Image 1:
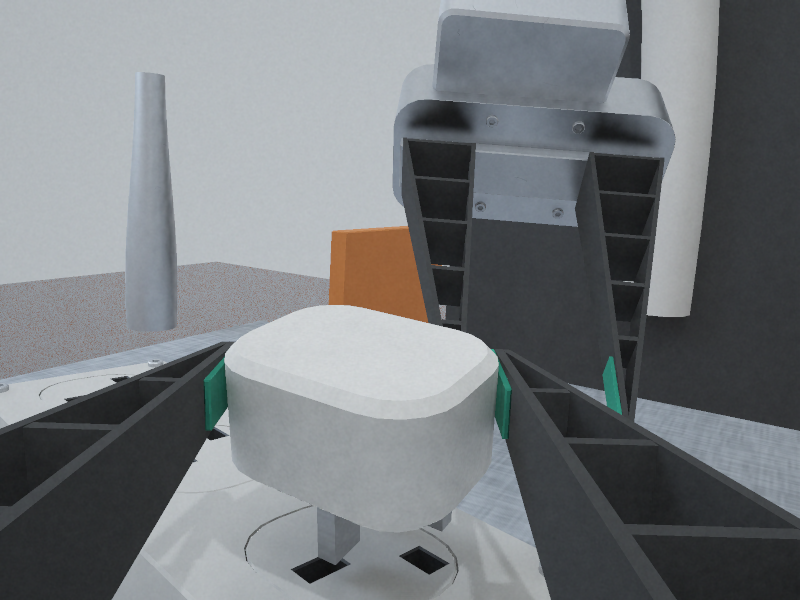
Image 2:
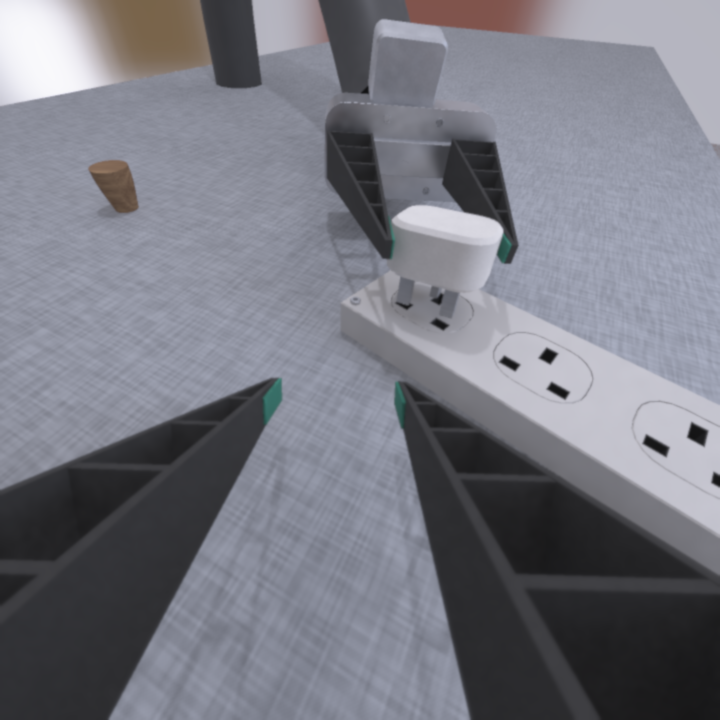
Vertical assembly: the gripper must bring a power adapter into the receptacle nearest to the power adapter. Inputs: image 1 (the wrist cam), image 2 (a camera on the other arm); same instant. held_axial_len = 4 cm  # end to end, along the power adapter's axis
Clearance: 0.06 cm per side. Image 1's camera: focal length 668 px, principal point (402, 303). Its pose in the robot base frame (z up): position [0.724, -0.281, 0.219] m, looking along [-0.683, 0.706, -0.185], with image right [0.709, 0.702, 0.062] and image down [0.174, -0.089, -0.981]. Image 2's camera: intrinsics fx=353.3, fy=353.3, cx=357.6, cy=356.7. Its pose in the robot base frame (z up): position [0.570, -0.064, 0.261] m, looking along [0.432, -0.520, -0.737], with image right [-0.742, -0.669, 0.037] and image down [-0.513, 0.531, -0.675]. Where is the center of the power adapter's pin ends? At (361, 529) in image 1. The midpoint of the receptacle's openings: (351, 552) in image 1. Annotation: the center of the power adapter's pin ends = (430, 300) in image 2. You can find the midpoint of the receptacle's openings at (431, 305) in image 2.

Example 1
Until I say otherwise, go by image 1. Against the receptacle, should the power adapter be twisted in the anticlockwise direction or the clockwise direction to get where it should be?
clockwise
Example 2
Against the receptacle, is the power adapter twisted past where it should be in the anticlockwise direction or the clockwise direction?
anticlockwise
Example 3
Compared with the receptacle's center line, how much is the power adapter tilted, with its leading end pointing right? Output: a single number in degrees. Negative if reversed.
3
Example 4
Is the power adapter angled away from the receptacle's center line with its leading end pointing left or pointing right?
right
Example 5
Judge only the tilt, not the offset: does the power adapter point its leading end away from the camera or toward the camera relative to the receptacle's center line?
away
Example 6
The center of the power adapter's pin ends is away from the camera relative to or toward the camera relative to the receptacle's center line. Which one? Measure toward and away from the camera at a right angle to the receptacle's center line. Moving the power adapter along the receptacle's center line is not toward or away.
away
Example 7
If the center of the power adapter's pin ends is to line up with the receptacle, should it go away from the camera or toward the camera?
toward
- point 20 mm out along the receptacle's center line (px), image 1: (355, 458)
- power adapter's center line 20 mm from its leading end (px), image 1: (361, 441)
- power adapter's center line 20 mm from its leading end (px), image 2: (438, 263)
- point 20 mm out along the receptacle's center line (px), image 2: (439, 272)
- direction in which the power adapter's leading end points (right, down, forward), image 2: [-0.07, 0.78, 0.62]
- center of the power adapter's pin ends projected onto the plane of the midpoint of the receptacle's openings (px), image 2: (429, 307)
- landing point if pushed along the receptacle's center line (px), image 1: (360, 548)
